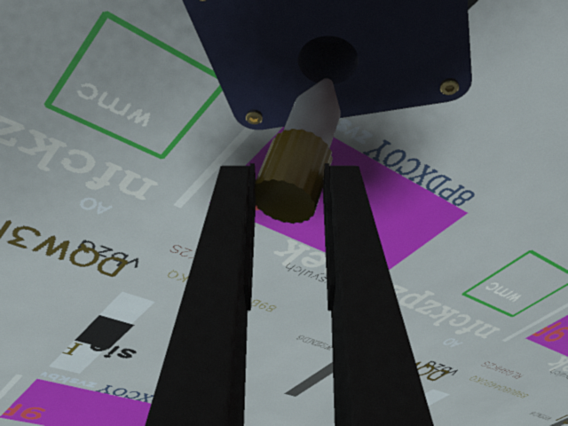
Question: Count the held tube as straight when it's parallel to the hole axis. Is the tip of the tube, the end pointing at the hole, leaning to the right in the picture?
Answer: Yes
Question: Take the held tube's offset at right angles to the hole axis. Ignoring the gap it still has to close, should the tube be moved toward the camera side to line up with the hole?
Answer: Yes
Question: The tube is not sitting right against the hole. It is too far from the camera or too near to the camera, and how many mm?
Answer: Too far from the camera, by 3 mm.
